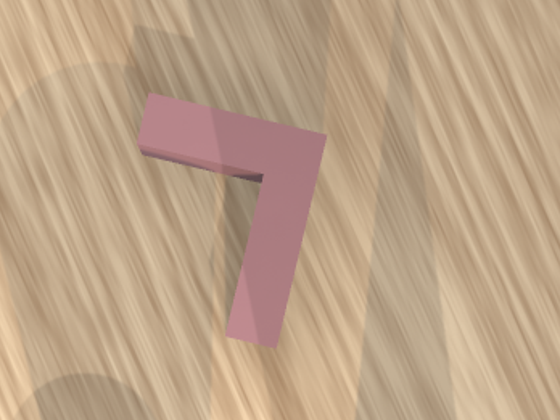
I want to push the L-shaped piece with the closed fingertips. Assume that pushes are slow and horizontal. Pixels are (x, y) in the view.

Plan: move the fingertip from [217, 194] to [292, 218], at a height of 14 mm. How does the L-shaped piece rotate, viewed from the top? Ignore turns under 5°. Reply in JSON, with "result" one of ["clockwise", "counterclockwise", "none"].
{"result": "none"}

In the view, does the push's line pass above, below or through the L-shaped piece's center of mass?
Through it

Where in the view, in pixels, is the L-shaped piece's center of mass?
[249, 201]

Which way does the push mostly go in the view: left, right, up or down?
right
